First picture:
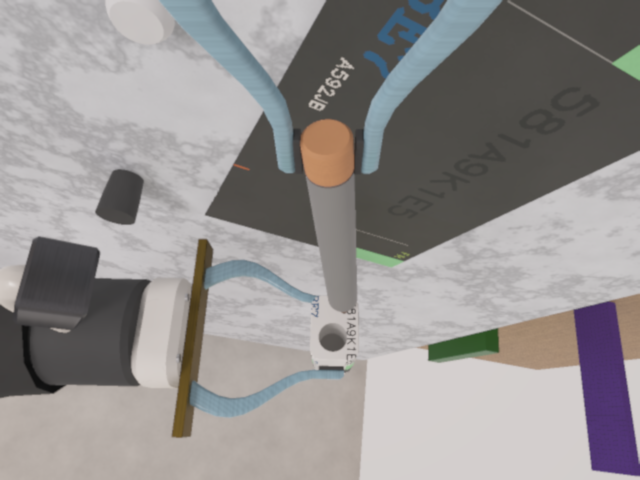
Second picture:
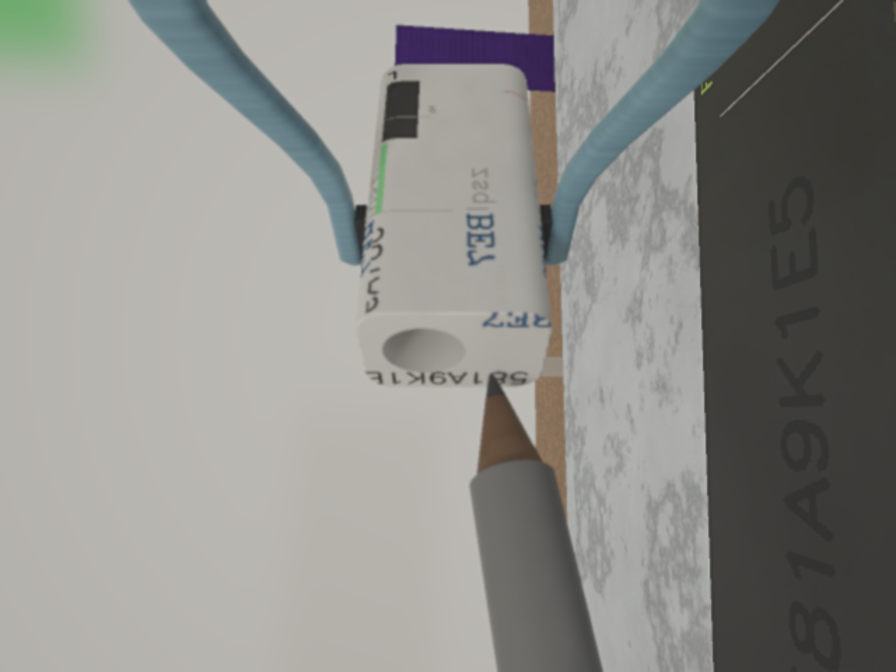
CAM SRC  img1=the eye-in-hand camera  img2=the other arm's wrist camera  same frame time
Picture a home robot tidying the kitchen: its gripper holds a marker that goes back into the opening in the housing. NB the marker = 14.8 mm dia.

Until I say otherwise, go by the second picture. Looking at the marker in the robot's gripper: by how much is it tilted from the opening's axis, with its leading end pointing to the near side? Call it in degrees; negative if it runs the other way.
-4.2
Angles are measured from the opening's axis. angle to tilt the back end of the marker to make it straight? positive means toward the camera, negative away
-4.2°
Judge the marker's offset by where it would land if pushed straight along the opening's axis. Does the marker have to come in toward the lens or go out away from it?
in
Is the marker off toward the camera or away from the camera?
away from the camera
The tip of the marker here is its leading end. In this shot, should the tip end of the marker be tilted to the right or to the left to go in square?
It should be tilted to the right.
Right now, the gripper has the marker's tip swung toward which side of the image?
Left
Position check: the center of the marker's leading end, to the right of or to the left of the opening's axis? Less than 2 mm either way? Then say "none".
right
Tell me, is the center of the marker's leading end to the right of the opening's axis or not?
yes
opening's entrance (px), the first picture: [332, 337]
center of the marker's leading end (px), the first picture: [344, 312]
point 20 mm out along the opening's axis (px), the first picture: [333, 329]
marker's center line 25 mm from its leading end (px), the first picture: [342, 295]
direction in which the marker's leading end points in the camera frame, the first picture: [0.08, 0.49, 0.87]
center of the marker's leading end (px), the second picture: [491, 377]
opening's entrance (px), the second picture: [423, 351]
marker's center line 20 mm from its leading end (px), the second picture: [510, 473]
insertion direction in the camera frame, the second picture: [0.00, -0.84, 0.55]
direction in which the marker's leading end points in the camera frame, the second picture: [-0.13, -0.79, 0.61]
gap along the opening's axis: 0.0021 m
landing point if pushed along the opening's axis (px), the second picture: [491, 368]
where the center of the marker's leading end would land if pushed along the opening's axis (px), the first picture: [344, 313]
